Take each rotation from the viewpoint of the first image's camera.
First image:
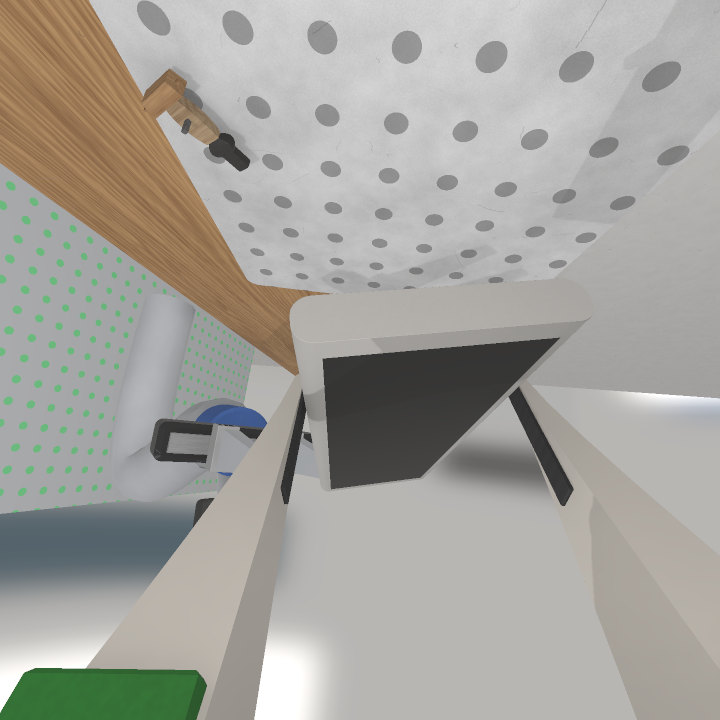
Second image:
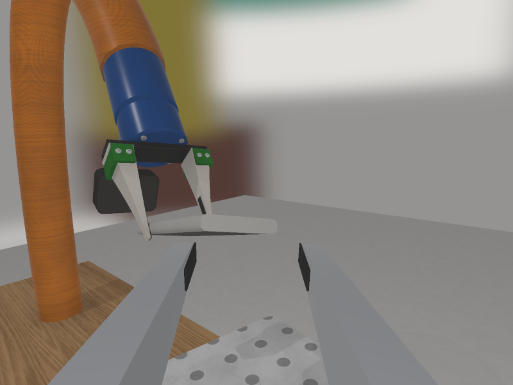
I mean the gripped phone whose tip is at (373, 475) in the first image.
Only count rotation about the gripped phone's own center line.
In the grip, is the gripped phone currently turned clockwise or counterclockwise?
counterclockwise
